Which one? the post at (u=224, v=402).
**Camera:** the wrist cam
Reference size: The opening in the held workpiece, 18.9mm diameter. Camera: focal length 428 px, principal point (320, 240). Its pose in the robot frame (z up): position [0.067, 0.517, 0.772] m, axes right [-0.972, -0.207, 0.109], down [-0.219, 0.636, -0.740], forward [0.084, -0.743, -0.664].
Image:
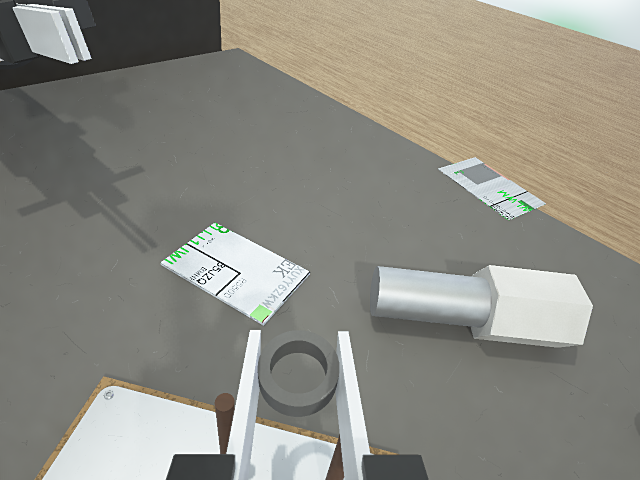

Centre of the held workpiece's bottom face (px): (298, 377)
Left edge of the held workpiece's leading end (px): (258, 378)
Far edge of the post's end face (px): (225, 392)
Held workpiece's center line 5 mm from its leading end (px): (298, 370)
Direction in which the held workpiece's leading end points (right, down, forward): [-0.06, 0.69, 0.72]
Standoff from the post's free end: 17 mm
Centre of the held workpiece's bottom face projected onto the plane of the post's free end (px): (294, 401)

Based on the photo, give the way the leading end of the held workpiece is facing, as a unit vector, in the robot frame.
[-0.03, -0.08, -1.00]

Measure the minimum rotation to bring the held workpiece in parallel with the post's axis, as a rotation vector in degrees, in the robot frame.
[5, -2, 0]

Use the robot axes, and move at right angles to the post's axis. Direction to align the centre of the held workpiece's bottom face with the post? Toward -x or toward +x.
+x

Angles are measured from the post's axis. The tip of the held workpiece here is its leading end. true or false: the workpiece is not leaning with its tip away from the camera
false

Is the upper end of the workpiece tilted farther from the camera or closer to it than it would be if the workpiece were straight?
closer

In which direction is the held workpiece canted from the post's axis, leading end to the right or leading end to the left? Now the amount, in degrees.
Right, 3°
